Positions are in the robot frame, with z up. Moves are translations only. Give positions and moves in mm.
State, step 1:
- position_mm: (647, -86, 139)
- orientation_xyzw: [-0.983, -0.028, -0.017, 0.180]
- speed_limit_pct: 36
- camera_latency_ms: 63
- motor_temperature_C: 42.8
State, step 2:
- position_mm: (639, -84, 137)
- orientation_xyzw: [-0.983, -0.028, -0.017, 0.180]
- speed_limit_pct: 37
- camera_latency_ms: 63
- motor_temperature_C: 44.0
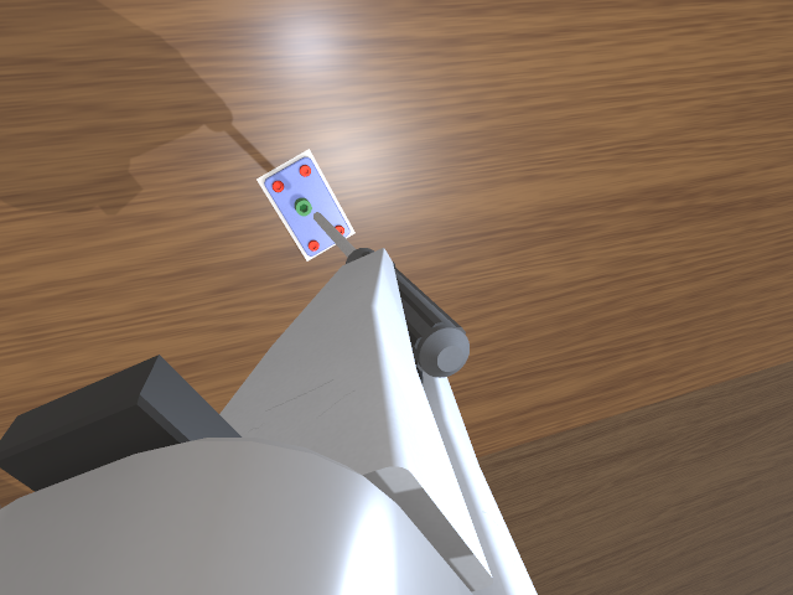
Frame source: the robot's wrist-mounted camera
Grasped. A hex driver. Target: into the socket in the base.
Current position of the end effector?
(639, -84, 137)
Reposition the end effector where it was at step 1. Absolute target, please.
(647, -86, 139)
